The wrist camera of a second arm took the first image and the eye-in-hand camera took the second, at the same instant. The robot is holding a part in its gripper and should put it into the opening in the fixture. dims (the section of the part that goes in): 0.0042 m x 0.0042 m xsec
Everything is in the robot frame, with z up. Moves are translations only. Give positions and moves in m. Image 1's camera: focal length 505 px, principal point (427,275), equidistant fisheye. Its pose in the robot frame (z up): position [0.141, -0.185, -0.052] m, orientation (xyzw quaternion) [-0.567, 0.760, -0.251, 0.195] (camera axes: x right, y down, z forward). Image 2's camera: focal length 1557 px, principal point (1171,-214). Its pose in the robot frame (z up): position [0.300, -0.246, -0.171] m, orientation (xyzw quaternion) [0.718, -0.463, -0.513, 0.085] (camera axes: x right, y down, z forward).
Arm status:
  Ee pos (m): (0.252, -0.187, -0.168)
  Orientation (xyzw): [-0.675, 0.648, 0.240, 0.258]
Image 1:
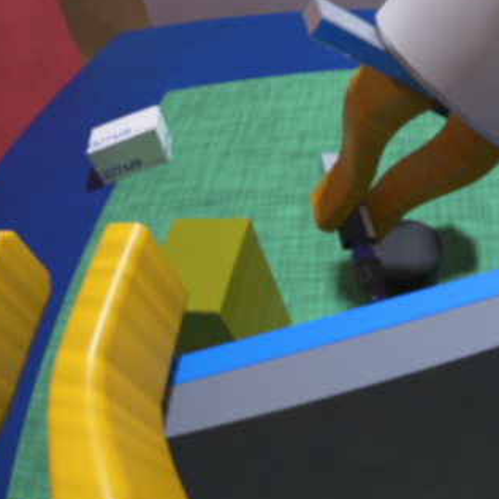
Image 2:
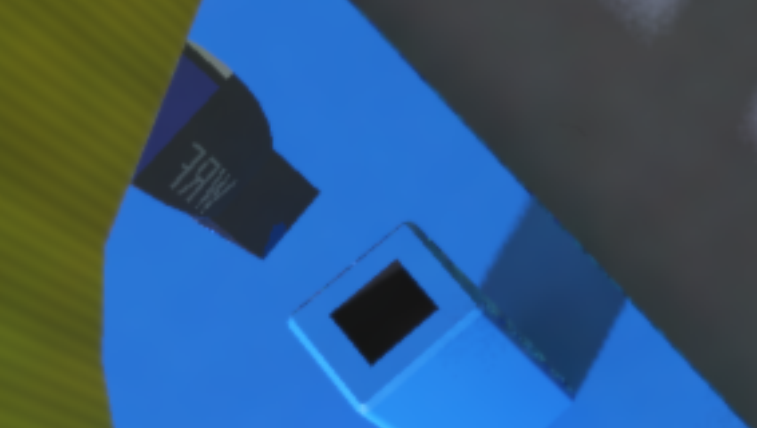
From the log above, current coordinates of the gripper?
(0.252, -0.187, -0.168)
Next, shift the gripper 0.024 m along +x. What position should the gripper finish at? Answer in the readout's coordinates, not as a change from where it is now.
(0.276, -0.187, -0.168)
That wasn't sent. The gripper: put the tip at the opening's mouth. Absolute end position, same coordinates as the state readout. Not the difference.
(0.236, -0.188, -0.168)
